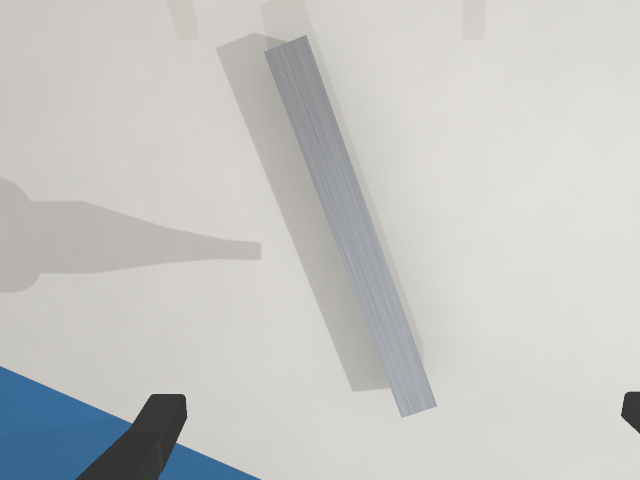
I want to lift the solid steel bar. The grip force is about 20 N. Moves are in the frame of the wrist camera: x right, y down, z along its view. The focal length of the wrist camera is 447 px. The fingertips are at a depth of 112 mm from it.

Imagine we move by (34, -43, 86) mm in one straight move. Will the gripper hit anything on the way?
No.

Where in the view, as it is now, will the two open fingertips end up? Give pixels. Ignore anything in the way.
(320, 236) and (566, 235)

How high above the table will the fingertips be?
33 mm

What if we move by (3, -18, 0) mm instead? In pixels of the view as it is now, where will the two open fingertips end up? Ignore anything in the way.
(200, 334) and (634, 333)
